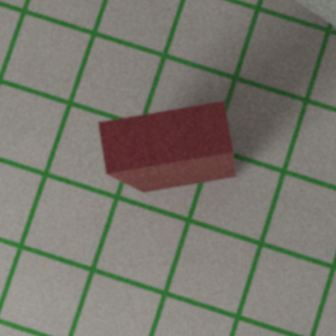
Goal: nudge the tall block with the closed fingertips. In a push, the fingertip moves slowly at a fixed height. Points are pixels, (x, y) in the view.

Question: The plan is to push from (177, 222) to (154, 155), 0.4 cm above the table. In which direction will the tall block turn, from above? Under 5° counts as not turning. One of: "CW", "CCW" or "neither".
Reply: CW

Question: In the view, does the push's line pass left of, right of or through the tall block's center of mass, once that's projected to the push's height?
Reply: Left of it
